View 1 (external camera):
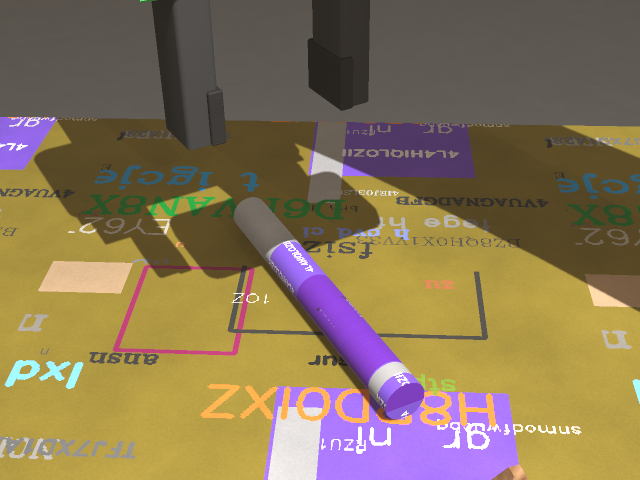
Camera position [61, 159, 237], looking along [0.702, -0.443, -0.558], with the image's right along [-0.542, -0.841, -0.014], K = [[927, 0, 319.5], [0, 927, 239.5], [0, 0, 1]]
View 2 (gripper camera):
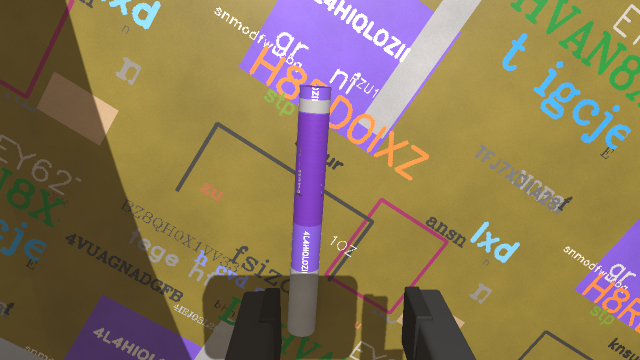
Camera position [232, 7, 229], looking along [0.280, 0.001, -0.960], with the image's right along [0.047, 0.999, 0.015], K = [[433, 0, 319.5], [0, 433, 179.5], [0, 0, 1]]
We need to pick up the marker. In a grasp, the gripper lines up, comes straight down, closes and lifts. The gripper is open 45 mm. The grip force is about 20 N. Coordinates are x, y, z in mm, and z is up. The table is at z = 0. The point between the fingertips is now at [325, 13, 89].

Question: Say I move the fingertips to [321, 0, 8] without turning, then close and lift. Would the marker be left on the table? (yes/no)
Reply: no

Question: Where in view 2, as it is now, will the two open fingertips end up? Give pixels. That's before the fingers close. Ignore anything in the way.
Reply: [267, 224] and [349, 223]

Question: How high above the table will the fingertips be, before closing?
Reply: 8 mm
